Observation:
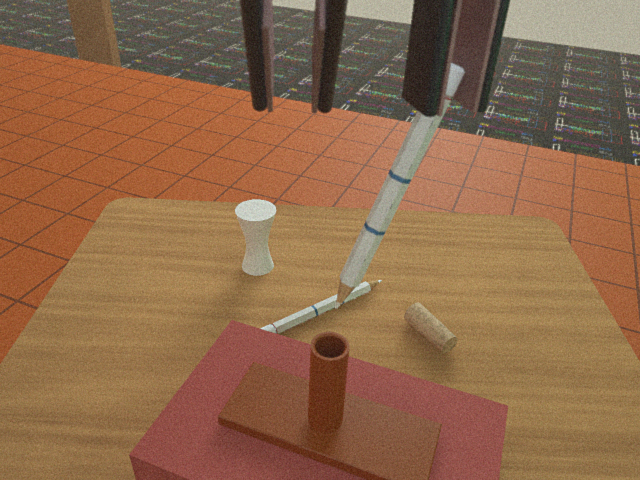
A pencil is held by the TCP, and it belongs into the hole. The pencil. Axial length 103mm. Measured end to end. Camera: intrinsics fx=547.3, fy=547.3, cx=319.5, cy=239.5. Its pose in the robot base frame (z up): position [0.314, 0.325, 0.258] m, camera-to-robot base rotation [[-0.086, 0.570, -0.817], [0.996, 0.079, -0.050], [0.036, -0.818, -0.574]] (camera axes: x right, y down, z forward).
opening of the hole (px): [330, 345]
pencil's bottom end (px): [336, 307]
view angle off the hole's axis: 44 degrees
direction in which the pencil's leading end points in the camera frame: [-0.37, 0.84, 0.40]

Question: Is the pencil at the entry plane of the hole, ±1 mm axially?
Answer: no
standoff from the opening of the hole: 21.2 mm
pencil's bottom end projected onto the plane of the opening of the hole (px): [333, 344]
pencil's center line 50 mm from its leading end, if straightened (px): [343, 203]

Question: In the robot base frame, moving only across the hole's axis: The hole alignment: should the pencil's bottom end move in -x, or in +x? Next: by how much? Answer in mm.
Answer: +x, 0.6 mm

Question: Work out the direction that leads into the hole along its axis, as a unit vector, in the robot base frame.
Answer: [0.00, 0.00, -1.00]

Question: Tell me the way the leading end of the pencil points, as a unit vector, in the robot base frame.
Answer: [0.19, -0.32, -0.93]

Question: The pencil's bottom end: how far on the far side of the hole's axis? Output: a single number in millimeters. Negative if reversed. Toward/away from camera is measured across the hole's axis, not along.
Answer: +0.6

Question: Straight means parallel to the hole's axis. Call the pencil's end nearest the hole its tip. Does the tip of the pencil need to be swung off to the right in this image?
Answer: Yes.

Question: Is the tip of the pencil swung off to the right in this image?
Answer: No.

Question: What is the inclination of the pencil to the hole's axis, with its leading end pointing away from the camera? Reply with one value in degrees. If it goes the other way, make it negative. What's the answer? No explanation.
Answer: -11

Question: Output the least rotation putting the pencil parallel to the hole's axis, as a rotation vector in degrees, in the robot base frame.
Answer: [19, 11, 0]
